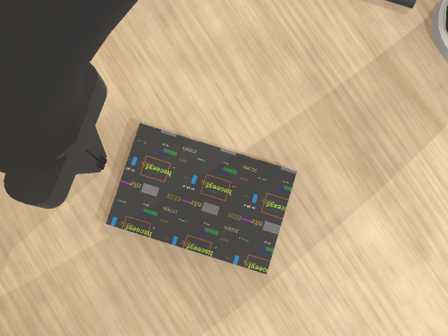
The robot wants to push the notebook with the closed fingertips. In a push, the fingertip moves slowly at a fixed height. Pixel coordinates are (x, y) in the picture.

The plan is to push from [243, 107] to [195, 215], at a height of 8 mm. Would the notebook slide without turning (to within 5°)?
Yes
